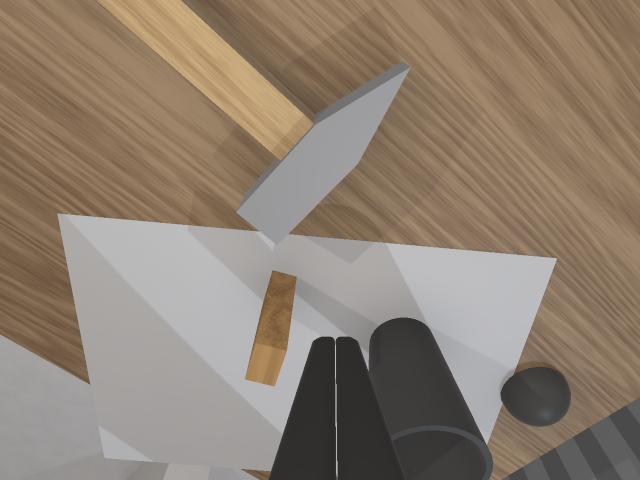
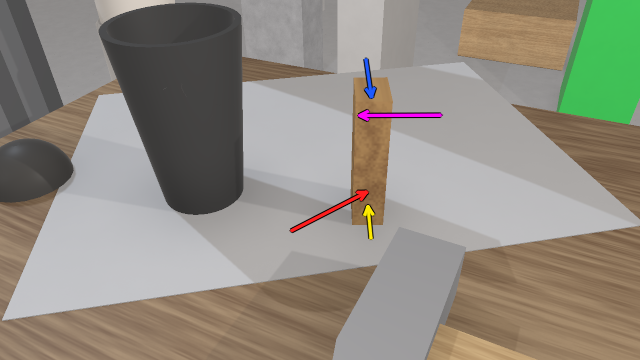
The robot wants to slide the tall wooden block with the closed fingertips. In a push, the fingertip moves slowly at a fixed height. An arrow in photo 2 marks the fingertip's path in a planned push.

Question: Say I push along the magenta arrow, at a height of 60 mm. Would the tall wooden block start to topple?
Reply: Yes
